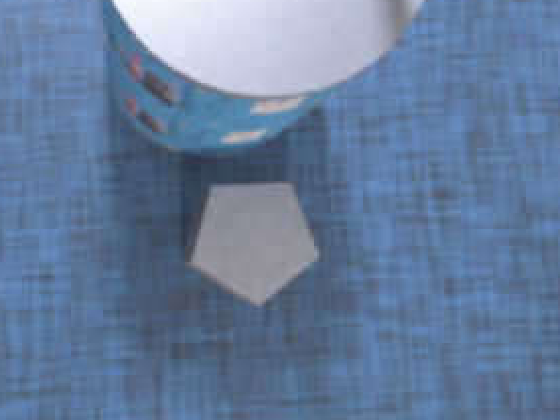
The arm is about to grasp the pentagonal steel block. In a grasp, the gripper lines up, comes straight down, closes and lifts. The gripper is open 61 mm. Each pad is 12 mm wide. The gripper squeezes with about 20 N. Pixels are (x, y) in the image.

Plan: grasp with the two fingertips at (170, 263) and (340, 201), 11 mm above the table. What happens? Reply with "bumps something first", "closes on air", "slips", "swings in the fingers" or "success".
success
